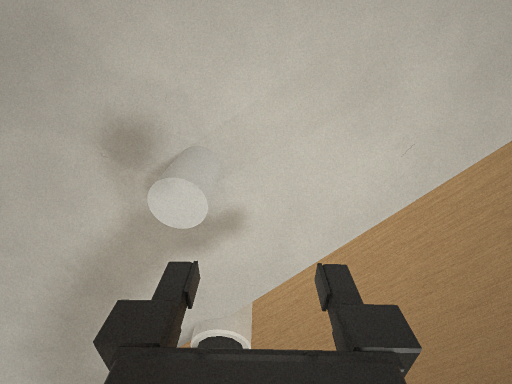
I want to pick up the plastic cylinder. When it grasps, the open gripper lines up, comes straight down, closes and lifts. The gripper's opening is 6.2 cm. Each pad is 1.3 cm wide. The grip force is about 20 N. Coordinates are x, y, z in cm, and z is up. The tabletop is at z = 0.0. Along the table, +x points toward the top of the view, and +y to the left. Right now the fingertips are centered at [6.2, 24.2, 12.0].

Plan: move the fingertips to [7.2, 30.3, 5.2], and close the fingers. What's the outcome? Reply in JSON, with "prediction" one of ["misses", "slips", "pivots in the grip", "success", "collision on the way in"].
{"prediction": "success"}

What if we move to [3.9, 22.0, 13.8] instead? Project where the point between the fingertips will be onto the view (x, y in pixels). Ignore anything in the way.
[298, 331]

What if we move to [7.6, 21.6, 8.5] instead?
[297, 212]

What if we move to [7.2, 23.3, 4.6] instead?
[268, 188]

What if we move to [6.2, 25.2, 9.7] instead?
[240, 240]
